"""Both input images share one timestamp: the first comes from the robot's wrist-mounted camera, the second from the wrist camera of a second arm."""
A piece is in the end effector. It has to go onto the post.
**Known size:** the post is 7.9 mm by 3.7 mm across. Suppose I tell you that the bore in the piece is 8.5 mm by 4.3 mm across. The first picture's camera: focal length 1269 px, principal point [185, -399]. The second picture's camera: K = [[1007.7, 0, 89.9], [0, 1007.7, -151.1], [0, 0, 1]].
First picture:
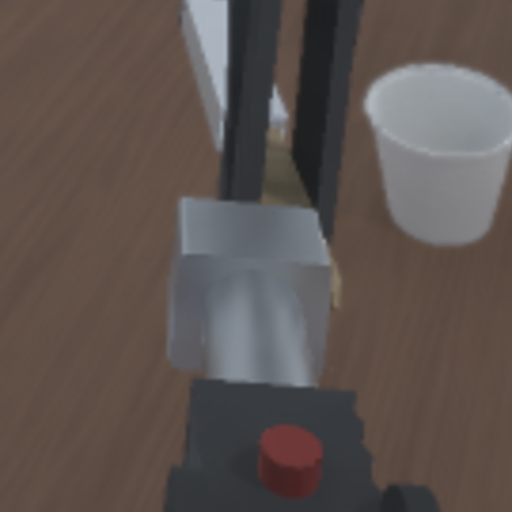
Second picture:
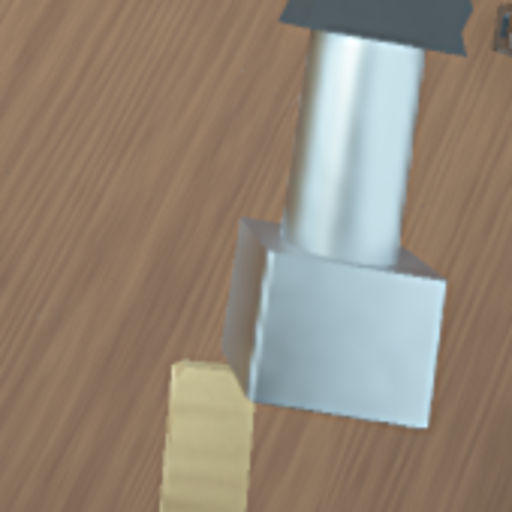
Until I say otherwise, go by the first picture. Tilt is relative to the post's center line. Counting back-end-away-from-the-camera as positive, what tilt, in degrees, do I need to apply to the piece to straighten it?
2 degrees
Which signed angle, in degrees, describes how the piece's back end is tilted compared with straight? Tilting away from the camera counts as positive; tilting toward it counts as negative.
-2°
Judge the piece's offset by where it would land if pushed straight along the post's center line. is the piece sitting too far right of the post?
no
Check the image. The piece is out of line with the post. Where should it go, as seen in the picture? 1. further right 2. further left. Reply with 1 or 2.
1
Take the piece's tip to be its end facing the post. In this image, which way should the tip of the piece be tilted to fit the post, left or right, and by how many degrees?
Left, 4 degrees
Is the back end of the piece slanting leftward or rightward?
It slants leftward.
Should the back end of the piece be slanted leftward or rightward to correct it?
It should be slanted rightward.
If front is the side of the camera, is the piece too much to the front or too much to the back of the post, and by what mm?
Too much to the front, 8.4 mm.
